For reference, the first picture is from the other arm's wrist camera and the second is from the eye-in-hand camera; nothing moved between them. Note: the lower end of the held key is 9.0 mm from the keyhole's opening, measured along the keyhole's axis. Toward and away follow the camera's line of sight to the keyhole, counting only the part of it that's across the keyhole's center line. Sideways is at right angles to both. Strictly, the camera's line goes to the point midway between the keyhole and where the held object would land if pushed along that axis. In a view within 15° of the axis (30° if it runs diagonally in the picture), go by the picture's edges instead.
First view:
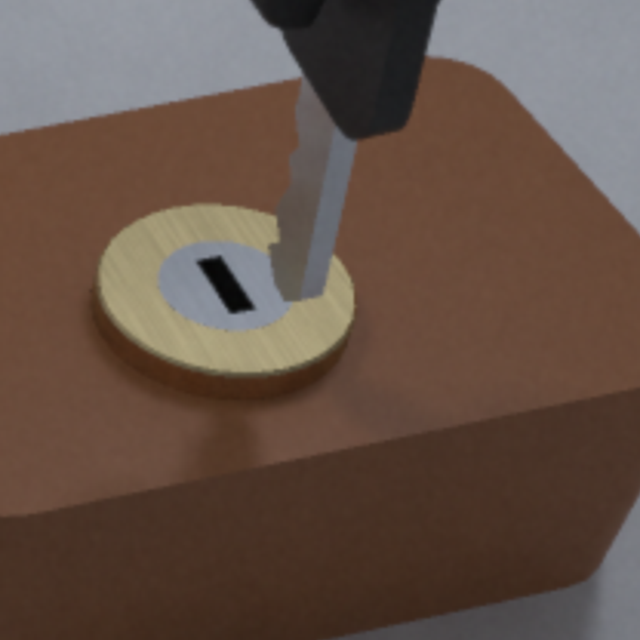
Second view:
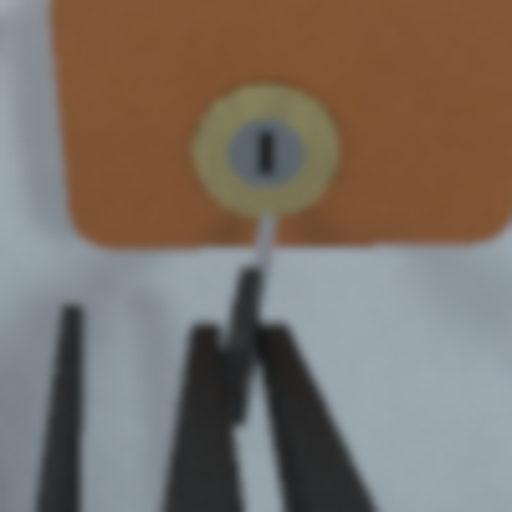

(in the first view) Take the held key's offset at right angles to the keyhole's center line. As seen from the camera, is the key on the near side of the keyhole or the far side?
near
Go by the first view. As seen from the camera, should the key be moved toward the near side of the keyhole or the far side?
far
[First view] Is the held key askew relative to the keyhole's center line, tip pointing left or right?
Right
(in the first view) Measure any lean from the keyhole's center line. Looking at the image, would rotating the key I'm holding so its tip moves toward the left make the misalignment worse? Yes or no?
No
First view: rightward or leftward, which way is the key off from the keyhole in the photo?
rightward
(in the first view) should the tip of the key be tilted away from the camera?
no
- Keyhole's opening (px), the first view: (225, 284)
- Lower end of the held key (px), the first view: (290, 289)
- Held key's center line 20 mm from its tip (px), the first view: (319, 144)
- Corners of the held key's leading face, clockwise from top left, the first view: (274, 283), (297, 278), (307, 295), (283, 300)
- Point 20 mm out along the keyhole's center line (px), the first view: (264, 140)
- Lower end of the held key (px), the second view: (268, 226)
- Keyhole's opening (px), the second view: (266, 153)
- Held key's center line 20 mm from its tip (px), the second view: (256, 284)
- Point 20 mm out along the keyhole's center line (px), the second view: (267, 200)
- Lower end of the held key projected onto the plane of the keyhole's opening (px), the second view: (268, 205)
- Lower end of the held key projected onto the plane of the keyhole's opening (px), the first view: (271, 351)
